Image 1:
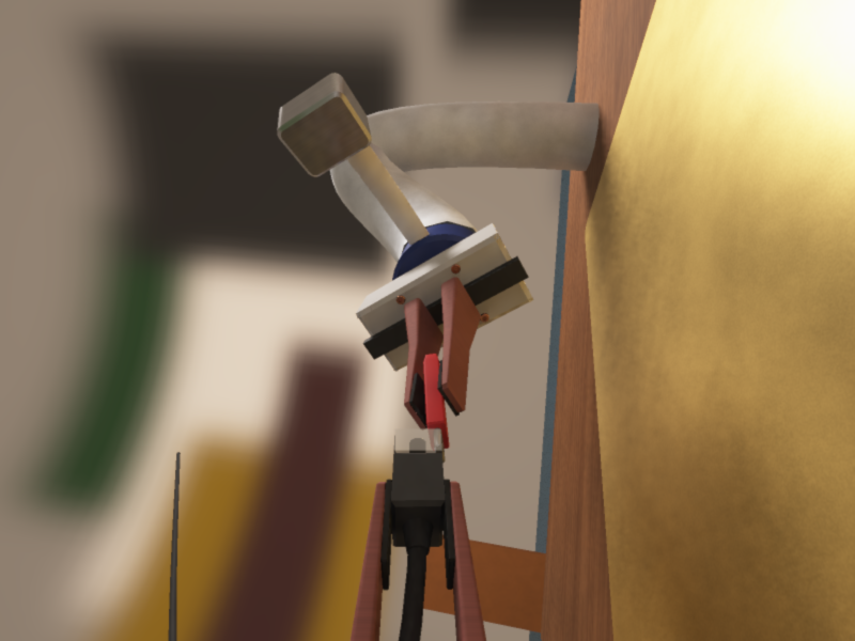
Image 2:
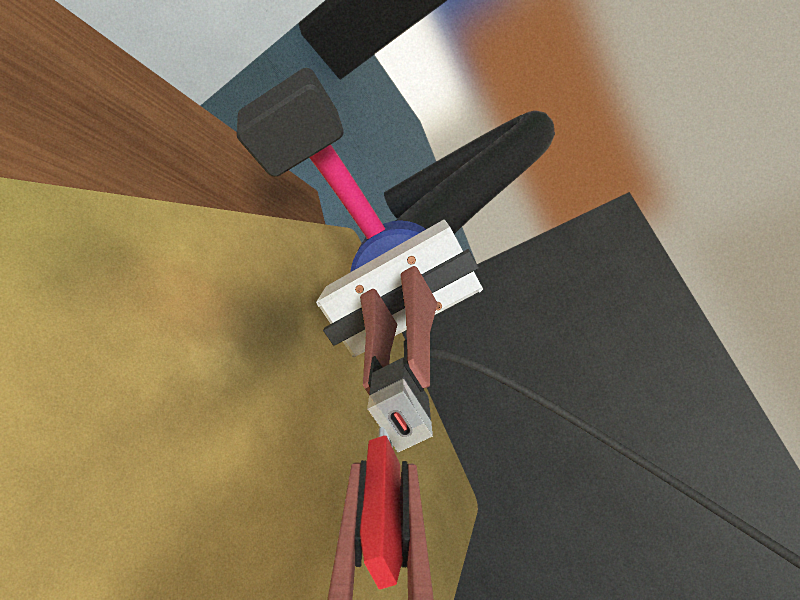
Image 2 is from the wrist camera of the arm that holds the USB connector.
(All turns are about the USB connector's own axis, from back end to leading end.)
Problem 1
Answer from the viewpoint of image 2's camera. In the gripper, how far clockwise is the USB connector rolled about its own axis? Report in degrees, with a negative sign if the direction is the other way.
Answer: -23
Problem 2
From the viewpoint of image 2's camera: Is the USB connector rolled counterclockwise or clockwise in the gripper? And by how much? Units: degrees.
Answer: Counterclockwise, 23°
